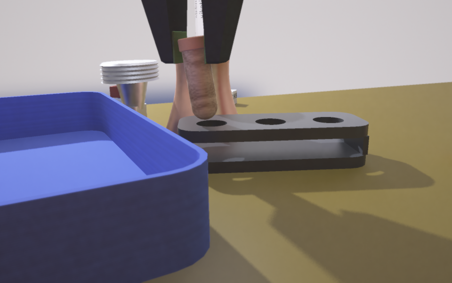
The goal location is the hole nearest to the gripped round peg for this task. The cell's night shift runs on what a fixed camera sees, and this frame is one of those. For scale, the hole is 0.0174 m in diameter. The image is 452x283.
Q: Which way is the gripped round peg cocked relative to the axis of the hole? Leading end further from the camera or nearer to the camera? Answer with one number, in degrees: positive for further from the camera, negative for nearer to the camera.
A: -2
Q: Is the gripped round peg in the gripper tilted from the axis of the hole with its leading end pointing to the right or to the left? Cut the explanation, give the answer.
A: Right
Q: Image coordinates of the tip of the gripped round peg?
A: x=206, y=119
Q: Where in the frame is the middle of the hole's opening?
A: x=211, y=123
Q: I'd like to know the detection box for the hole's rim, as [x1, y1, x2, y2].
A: [196, 120, 227, 126]
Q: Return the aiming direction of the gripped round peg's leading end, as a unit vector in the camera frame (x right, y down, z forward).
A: [0.15, 0.96, 0.24]
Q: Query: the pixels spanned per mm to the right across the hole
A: 1.8
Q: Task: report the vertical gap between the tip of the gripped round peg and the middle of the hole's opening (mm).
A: 2.4 mm
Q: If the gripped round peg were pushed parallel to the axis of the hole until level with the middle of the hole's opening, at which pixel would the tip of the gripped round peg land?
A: x=206, y=123
